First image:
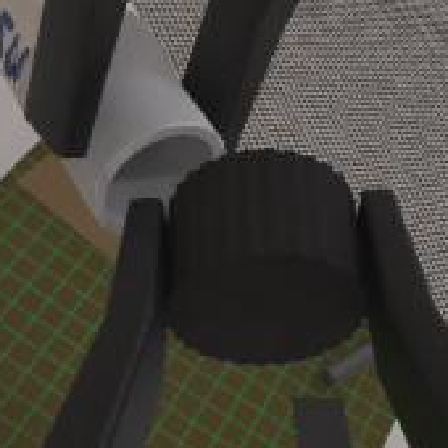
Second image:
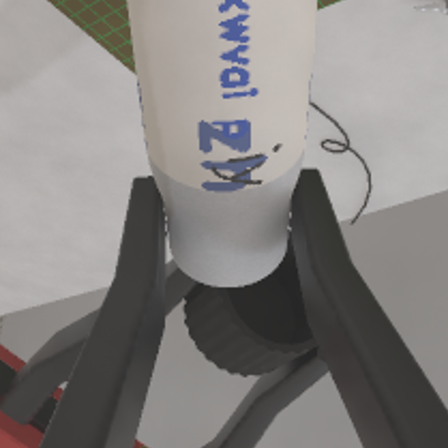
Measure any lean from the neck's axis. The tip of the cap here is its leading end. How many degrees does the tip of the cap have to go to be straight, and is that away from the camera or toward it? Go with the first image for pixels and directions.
12°, toward the camera

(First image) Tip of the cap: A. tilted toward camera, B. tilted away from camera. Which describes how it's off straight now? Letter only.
B

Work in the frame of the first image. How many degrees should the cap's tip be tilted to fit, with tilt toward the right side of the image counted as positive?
-26°

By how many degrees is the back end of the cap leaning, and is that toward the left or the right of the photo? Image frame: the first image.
26°, toward the left.

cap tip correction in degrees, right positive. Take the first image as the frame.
-26

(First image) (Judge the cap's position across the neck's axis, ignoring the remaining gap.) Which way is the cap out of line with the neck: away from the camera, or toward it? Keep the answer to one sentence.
It is out of line away from the camera.

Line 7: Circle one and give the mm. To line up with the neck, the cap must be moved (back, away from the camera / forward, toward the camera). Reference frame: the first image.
Forward, toward the camera, 6.3 mm

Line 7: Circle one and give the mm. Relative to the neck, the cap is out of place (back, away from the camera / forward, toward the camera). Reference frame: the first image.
Back, away from the camera, 6.3 mm

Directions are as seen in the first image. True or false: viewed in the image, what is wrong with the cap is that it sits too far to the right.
True
